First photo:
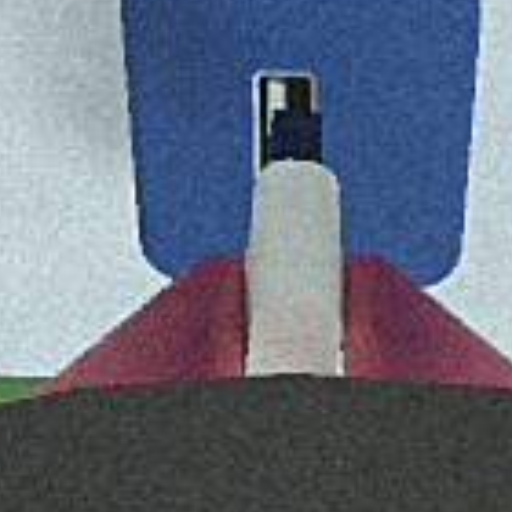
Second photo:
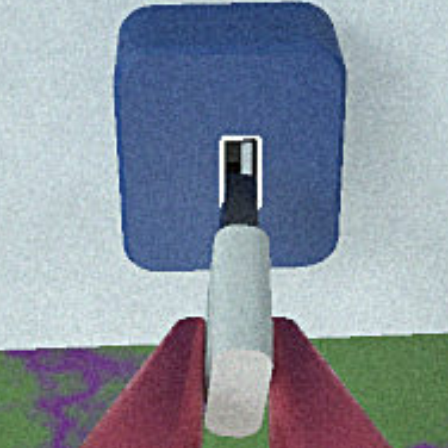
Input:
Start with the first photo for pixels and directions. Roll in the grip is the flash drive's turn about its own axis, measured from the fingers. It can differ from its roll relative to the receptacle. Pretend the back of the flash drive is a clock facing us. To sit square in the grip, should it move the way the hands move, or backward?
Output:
It should move backward, 6°.

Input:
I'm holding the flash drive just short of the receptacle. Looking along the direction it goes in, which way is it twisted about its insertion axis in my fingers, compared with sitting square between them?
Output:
Clockwise

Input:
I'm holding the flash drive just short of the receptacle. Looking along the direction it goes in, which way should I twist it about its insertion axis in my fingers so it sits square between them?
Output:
Counterclockwise

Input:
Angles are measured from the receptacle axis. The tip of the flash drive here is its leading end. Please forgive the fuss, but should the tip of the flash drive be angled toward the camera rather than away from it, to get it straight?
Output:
Yes

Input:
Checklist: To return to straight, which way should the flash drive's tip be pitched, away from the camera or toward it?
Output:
The tip should be pitched 6° toward the camera.

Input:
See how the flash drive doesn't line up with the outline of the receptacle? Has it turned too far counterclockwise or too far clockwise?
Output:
clockwise

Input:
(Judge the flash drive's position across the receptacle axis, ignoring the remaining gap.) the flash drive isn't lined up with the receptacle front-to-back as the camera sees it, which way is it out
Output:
forward, toward the camera

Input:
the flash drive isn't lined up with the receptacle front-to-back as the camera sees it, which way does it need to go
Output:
back, away from the camera

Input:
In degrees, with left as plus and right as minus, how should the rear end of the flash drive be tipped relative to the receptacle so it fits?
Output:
+2°

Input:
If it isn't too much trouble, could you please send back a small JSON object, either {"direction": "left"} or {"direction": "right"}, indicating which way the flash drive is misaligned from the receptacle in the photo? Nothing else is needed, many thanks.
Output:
{"direction": "right"}

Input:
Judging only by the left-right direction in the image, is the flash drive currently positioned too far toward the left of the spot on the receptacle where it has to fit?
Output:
No

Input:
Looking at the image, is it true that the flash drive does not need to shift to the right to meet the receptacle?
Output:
Yes
